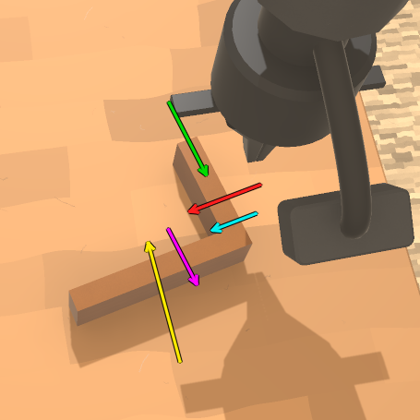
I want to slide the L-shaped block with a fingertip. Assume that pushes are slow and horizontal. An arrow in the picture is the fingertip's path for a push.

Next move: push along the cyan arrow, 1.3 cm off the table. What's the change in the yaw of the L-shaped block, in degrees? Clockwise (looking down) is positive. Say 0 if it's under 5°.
0
